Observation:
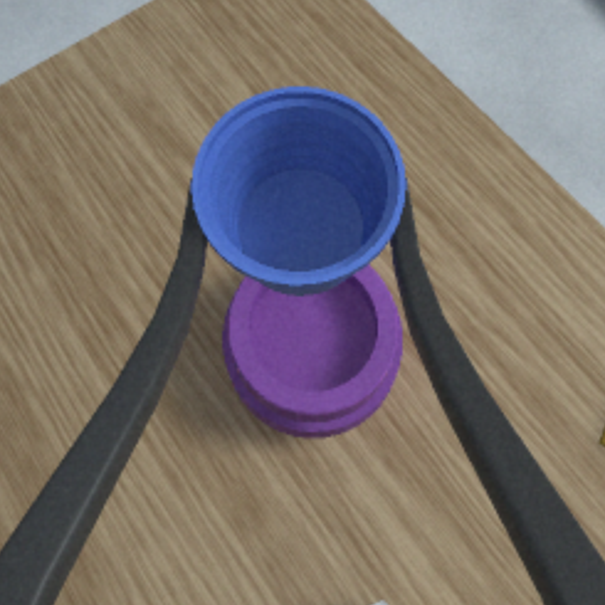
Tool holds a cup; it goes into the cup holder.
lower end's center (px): (300, 228)
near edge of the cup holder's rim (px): (312, 391)
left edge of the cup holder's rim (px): (248, 322)
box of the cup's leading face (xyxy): [233, 166, 368, 295]
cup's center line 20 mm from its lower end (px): (298, 180)
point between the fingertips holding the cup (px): (298, 178)
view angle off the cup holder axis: 17°
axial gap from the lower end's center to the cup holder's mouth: 68.0 mm
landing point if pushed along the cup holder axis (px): (302, 343)

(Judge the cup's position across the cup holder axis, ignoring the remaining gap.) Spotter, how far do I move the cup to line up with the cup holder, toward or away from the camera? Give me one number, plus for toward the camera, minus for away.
-4.7 mm

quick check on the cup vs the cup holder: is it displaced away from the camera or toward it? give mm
toward the camera, 4.7 mm

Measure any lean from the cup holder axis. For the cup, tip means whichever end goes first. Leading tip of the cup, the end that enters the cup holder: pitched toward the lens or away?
Away

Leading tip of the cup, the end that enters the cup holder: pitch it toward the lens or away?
Toward the lens

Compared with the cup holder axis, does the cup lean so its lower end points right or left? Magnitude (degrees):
right, 1°

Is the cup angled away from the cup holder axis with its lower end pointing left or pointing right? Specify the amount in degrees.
right, 1°
